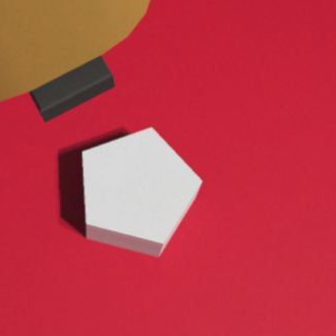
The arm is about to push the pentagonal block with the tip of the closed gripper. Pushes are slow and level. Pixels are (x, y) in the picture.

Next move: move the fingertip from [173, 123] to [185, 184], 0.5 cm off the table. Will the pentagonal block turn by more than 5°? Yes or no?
Yes
